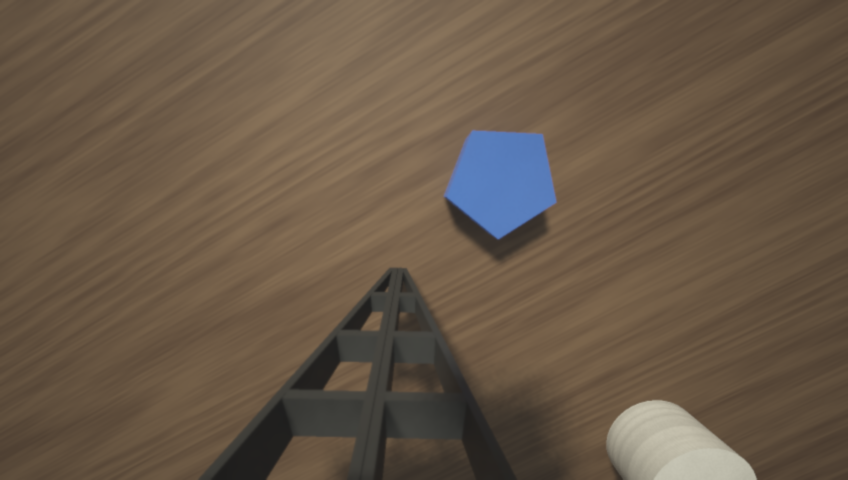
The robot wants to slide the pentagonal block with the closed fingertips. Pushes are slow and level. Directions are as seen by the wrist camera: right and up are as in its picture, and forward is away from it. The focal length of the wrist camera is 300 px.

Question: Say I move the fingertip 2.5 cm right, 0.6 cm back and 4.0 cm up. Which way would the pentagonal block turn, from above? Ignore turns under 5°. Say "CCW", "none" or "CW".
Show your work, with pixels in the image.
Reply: The push goes from (398, 272) to (459, 175).
In the image, it goes mostly up.
The center of mass is at (497, 182).
The push's line passes left of the center of mass.
Pushing up, left of the center of mass, turns it clockwise.
Answer: CW

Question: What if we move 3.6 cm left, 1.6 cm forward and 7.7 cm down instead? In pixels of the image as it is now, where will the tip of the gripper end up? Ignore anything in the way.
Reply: (326, 429)

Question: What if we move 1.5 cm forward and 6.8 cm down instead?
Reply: (400, 410)
